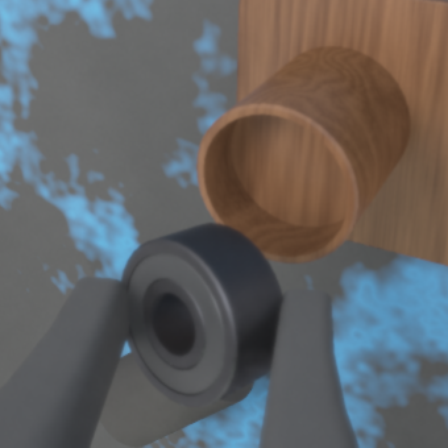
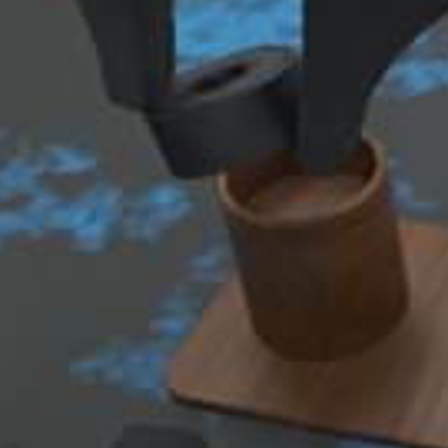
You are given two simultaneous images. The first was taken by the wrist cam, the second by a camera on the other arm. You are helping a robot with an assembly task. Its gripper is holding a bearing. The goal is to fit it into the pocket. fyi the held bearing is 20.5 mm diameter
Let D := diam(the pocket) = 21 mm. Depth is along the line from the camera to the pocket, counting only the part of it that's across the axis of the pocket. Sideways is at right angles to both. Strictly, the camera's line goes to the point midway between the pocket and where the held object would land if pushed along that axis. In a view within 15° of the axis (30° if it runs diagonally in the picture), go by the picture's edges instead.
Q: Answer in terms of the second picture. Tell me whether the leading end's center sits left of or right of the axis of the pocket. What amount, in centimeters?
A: left, 0.62 cm
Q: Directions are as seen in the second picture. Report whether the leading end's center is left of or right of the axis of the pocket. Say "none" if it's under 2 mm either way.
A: left
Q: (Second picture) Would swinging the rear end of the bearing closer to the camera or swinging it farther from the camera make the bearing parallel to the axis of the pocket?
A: closer
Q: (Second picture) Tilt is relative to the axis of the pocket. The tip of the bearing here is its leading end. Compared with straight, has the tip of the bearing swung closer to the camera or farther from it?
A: closer
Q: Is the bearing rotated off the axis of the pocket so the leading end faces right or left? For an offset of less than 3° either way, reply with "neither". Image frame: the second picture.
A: right
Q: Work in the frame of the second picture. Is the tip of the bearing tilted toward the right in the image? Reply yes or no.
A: yes
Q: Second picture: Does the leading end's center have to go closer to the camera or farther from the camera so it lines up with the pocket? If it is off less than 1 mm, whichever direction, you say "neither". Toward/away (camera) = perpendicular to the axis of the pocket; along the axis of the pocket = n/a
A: farther
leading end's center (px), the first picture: (224, 302)
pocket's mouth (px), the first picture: (273, 187)
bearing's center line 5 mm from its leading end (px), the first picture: (195, 314)
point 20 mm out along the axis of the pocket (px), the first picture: (203, 263)
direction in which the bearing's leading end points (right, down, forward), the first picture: [0.64, -0.14, 0.76]
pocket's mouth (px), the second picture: (301, 169)
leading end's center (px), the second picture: (246, 139)
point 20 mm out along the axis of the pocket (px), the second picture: (276, 50)
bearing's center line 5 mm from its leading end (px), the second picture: (230, 105)
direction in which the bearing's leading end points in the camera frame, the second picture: [0.30, 0.87, 0.39]
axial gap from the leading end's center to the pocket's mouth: 1.29 cm
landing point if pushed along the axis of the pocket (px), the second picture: (264, 216)
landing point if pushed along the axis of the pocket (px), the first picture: (266, 251)
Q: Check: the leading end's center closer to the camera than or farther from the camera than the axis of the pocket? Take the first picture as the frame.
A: farther
